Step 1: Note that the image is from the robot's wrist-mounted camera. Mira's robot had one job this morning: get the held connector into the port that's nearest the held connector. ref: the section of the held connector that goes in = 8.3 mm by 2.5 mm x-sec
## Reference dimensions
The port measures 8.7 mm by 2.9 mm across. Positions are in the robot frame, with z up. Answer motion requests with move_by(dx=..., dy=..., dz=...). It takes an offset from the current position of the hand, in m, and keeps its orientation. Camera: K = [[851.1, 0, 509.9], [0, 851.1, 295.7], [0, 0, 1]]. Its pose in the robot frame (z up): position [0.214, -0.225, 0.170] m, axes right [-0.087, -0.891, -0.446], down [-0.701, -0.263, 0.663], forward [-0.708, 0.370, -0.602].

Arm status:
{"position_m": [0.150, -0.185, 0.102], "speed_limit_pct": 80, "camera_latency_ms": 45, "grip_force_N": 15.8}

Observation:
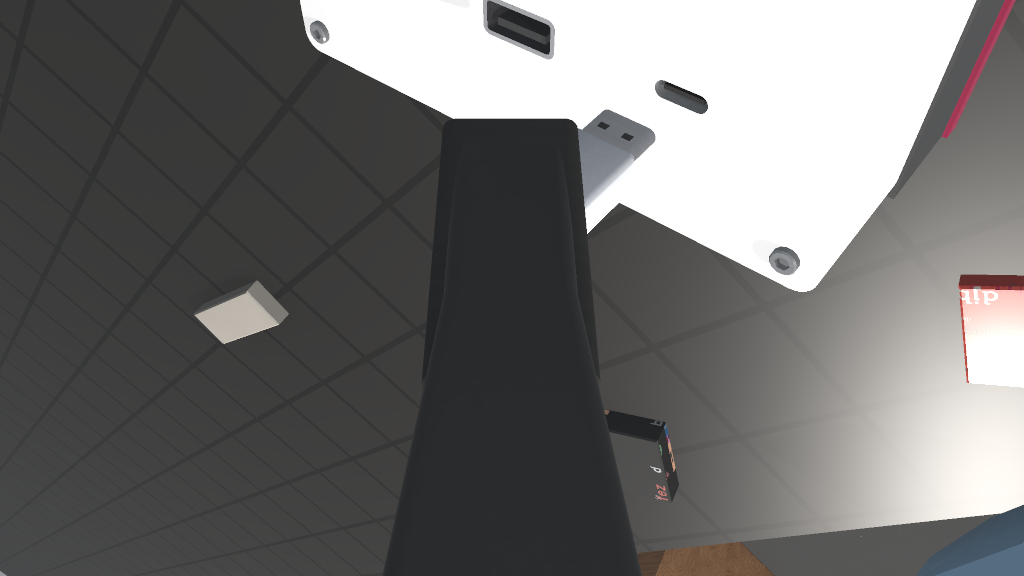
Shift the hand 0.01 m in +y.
move_by(dx=0.000, dy=0.010, dz=0.000)
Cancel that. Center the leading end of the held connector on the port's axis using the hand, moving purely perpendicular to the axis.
move_by(dx=-0.004, dy=0.001, dz=0.000)
